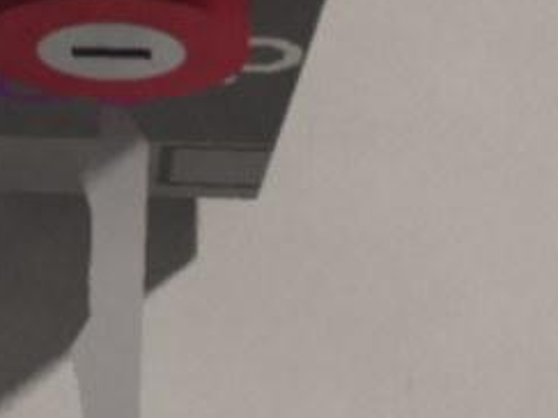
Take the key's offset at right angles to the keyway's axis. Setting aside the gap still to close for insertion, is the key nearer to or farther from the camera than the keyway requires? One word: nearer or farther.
farther
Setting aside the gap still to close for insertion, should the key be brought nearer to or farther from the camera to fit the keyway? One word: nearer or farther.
nearer
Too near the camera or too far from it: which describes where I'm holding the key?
Too far from it.
